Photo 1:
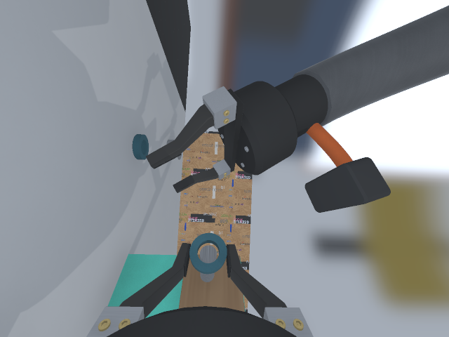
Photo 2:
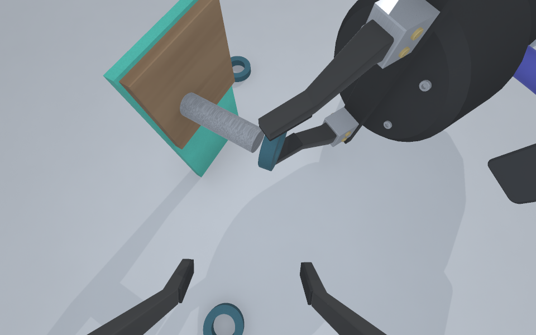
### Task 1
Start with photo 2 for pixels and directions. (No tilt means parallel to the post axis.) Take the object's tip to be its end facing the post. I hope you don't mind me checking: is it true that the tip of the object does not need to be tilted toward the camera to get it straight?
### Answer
Yes
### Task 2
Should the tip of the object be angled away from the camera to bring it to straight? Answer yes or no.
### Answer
yes
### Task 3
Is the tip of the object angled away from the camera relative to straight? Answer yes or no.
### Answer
no
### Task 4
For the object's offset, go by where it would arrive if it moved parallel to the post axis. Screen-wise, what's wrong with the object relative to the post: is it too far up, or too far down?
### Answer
It's too far up on the screen.
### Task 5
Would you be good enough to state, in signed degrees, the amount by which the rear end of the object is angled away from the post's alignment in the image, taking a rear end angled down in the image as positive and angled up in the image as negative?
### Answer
-9°
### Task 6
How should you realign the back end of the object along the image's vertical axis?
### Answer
Tilt it down
